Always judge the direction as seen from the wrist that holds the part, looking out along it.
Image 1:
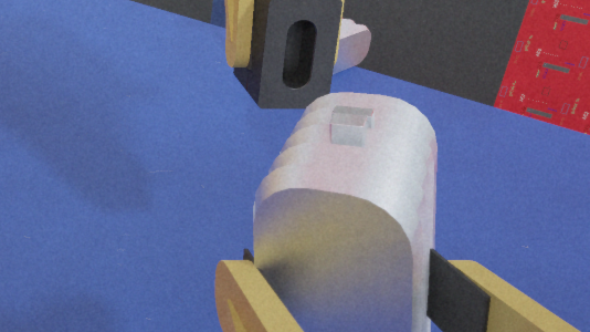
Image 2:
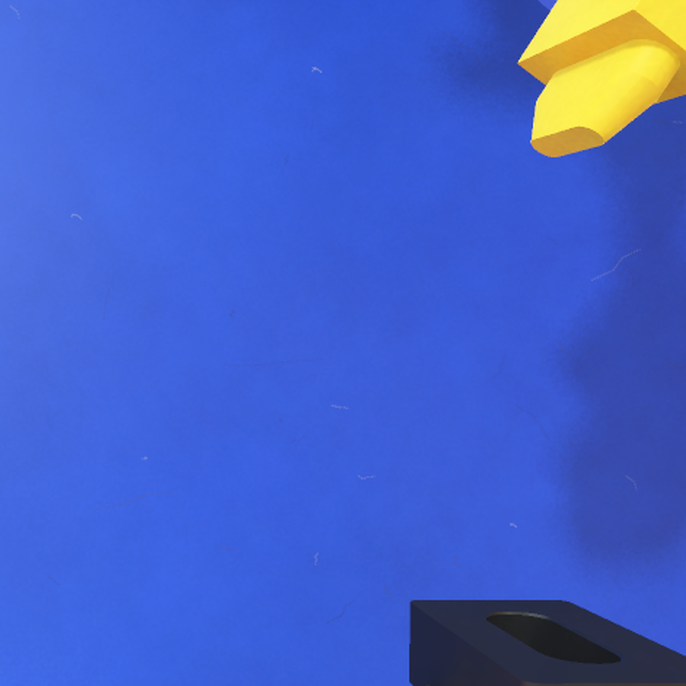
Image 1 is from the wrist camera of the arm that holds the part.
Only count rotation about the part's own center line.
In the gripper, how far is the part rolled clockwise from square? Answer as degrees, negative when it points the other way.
-7

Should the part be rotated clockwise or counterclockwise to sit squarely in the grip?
Clockwise
